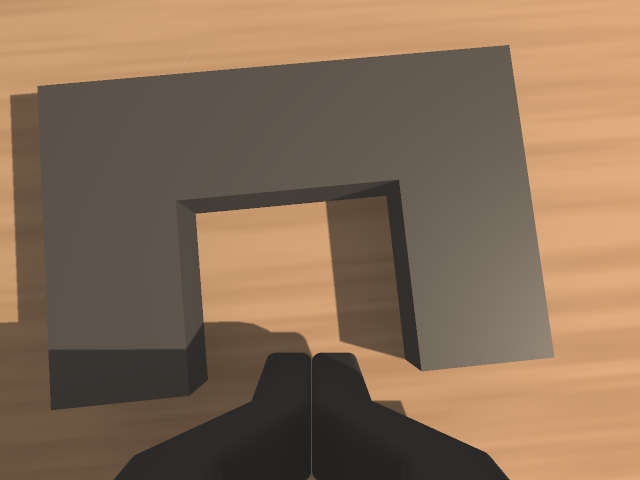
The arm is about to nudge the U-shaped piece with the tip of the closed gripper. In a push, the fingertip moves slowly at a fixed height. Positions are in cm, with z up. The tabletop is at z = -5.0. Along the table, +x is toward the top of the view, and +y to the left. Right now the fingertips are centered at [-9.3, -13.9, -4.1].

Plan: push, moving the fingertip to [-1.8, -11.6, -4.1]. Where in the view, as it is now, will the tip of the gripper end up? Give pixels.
[219, 74]

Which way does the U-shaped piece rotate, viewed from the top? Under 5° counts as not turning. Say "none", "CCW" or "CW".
CW

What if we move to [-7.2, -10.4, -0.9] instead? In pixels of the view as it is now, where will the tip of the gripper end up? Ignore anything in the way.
[99, 300]
